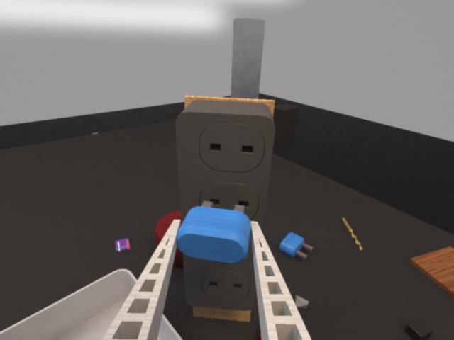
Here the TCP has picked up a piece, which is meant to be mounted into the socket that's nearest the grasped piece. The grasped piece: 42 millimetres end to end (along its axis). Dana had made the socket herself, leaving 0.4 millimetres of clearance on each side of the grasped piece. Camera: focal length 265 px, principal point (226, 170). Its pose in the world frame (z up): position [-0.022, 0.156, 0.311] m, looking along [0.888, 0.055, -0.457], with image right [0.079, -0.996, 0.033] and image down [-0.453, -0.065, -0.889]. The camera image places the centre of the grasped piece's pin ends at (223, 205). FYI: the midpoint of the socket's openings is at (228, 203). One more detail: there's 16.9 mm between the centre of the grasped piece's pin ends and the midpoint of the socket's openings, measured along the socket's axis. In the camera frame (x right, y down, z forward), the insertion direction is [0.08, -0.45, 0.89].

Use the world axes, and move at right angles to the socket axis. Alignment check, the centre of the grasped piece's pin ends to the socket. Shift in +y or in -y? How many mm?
-y, 2.6 mm

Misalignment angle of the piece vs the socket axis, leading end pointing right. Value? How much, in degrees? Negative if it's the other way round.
+5.1

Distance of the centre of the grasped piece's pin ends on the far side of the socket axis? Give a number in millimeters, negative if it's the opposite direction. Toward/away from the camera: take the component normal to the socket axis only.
-9.3

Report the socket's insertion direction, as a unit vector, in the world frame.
[1.00, 0.00, 0.00]

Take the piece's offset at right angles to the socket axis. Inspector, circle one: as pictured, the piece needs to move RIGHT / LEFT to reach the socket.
Right

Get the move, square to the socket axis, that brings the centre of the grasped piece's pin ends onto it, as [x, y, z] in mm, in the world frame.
[0.0, -2.6, -9.6]
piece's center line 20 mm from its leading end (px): (218, 223)
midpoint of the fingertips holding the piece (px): (215, 223)
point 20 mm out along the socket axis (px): (226, 219)
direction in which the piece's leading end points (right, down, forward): [0.17, -0.45, 0.88]
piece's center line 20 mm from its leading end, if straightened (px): (221, 223)
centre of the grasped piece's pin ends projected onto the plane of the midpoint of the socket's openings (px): (225, 192)
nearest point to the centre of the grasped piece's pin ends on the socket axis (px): (227, 216)
